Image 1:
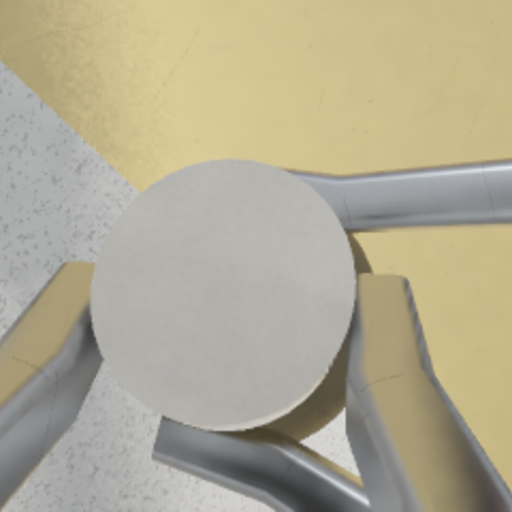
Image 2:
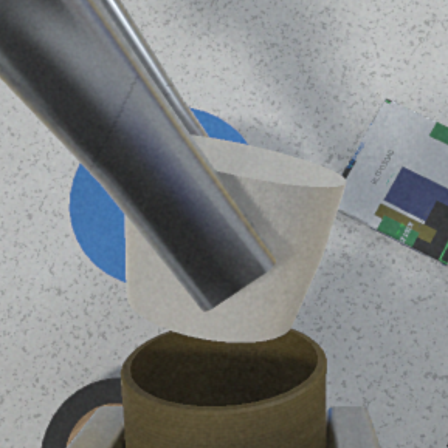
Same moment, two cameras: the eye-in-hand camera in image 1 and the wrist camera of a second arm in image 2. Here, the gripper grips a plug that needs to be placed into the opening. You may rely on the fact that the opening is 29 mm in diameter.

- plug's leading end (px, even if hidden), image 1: (239, 327)
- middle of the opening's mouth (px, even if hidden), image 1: (219, 311)
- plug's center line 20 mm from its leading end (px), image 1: (225, 288)
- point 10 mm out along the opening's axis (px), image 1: (209, 310)
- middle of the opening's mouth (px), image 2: (225, 358)
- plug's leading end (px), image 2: (211, 305)
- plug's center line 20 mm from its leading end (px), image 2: (238, 174)
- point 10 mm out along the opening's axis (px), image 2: (223, 299)
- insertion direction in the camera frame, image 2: [-0.01, 0.97, 0.24]
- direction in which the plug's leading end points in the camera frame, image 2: [-0.22, 0.95, 0.20]
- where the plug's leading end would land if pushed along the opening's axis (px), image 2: (214, 372)
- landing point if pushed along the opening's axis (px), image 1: (247, 326)
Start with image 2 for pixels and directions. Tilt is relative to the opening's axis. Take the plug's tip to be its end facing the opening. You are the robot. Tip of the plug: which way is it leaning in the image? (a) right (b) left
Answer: b
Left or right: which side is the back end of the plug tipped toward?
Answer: Right
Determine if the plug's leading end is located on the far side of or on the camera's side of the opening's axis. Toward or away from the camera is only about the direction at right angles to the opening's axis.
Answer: camera's side
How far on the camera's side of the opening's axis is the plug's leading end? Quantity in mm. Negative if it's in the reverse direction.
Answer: 4
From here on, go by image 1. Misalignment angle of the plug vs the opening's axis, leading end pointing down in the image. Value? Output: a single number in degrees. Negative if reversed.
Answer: 13
